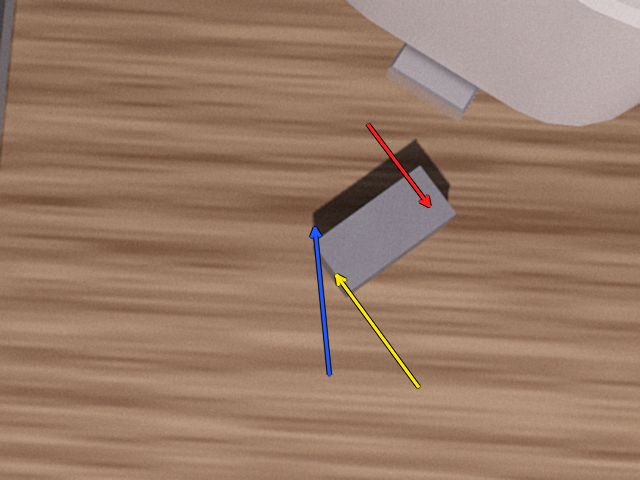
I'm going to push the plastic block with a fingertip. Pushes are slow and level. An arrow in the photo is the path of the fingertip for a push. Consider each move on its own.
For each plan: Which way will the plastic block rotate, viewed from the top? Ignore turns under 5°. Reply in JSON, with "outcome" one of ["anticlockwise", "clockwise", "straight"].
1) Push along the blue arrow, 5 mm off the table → {"outcome": "clockwise"}
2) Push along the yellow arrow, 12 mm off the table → {"outcome": "clockwise"}
